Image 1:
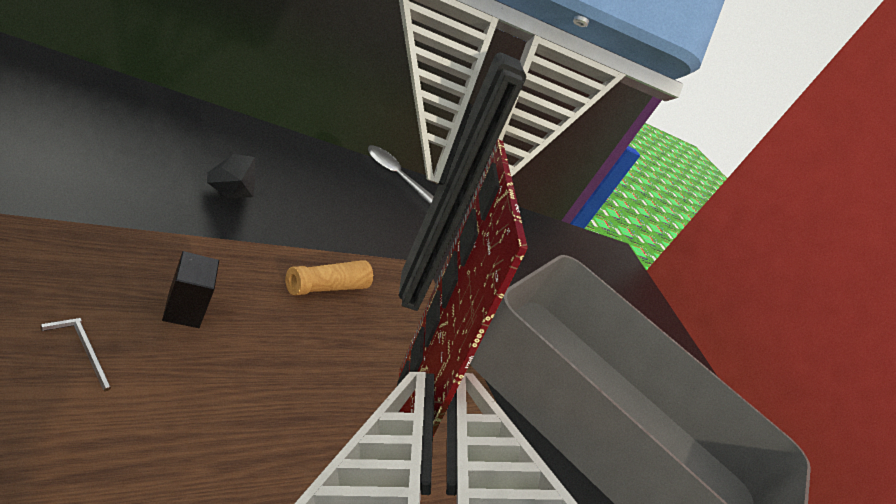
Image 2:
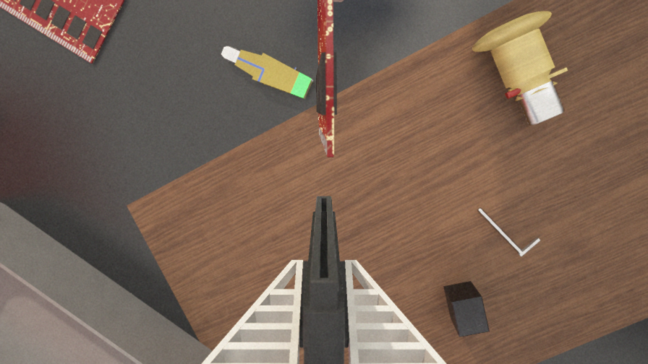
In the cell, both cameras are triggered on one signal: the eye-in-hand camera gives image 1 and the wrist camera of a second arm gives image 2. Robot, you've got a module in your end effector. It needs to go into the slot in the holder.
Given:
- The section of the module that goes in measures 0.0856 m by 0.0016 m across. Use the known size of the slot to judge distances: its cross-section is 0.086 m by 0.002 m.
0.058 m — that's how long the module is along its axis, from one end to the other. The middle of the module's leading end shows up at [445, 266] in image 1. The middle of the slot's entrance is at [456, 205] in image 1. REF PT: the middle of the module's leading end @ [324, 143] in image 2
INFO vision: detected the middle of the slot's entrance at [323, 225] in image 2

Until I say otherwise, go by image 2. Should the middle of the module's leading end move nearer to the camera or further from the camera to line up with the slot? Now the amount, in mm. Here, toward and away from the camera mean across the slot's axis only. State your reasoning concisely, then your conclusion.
Image 2: leading end at [324, 143], slot at [323, 225]
Image 1: leading end at [445, 266], slot at [456, 205]
Let g be the gap along the axis, d the offset away from image 2's camera, and s the offset to the right in image 2
s ≈ 0.1 mm
In image 2 it looks 27.3 mm out along the axis: 0.96 g + 0.27 d = 27.3
In image 1 it looks 18.4 mm out along the axis: 0.42 g + 0.83 d - 0.37 s = 18.4
Solving: g = 25.9 mm, d = 9.1 mm
Answer: 9.1 mm nearer

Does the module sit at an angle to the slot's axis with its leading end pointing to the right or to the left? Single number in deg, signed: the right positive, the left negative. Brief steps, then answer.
Leading end at [324, 143]
30 mm back along its center line: [323, 50]
If it were straight, that would be at [324, 50]
The difference has a component of 0.9 px to the left
At about 3.1 px/mm, that's 0.9 / 3.1 = 0.3 mm
Its tail end leans asin(0.3 / 30) = 1° that way, so its leading end points to the right
Answer: 1

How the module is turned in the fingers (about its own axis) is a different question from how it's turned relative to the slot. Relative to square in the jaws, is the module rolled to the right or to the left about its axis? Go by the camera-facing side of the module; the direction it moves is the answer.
left

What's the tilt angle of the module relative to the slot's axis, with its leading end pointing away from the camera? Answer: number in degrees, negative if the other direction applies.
-1

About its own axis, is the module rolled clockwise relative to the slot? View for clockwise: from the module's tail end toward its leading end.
no

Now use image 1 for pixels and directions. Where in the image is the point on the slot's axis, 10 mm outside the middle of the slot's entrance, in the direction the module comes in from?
[456, 218]

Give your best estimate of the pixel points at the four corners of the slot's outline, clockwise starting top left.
[506, 88], [512, 91], [415, 302], [410, 300]

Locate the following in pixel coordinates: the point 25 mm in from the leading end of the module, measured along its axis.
[445, 316]

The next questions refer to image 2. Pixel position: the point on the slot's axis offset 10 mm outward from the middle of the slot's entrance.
[323, 195]

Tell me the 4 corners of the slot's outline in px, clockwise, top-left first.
[321, 197], [326, 197], [328, 274], [319, 274]

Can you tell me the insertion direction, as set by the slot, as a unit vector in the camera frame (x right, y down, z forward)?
[0.00, 0.98, 0.18]

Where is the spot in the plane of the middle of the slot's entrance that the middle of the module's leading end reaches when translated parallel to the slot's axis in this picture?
[324, 218]

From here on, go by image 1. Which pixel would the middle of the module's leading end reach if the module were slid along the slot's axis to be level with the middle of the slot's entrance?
[446, 227]
